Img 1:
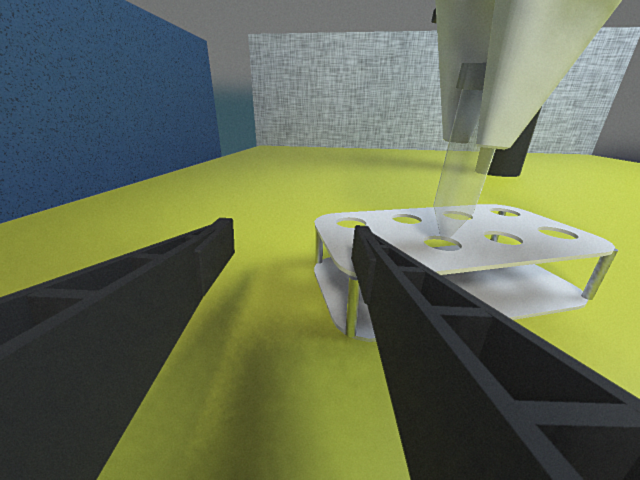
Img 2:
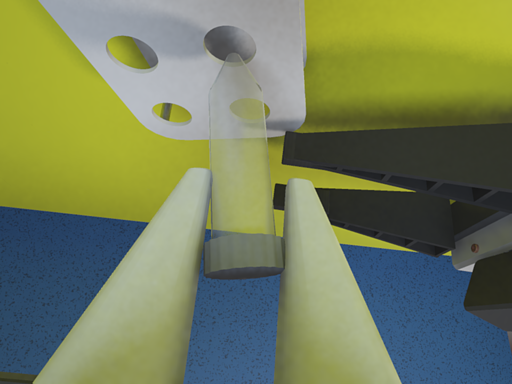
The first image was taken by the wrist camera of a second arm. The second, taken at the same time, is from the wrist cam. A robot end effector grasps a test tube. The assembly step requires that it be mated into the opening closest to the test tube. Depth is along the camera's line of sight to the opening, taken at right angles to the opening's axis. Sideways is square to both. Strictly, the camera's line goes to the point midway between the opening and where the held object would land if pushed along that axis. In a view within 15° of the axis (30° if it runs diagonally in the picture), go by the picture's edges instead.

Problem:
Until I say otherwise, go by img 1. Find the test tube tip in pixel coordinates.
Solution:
(444, 236)

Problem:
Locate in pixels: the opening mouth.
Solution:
(442, 242)

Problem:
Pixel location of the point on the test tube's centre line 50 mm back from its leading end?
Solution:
(475, 130)

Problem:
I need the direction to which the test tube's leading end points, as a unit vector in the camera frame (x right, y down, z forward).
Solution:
[-0.01, 0.85, 0.53]

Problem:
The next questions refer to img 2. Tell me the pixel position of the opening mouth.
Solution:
(229, 47)

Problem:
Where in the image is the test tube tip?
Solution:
(233, 57)

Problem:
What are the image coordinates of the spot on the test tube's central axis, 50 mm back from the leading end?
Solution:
(241, 193)

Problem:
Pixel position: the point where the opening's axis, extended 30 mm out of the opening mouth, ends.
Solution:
(220, 120)

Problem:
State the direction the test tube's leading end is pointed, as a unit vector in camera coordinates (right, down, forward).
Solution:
[-0.07, -0.93, 0.37]

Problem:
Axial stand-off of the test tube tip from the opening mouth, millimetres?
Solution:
4.1 mm

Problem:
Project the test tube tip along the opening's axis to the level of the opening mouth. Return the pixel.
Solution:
(234, 48)

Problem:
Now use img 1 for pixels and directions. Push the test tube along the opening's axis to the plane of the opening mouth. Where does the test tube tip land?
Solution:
(443, 244)

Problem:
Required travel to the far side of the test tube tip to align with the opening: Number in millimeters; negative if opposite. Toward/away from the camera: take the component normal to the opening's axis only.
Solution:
+1.6

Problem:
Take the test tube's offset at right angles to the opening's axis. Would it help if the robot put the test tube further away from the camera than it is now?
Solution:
Yes

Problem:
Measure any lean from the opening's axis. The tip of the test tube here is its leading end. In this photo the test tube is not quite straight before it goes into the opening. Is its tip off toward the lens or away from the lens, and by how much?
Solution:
Away from the lens, 7°

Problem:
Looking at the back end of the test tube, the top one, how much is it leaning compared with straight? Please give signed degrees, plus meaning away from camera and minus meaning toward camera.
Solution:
-7°

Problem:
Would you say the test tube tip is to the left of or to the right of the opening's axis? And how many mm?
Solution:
right, 0.6 mm

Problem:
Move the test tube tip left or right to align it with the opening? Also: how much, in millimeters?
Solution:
left, 0.6 mm

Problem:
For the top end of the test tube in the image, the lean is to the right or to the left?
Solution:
right

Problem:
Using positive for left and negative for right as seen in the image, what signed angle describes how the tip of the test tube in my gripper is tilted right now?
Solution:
3°

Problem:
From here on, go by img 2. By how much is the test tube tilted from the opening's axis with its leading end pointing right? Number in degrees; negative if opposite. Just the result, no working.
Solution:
-8

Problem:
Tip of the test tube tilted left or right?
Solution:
Left
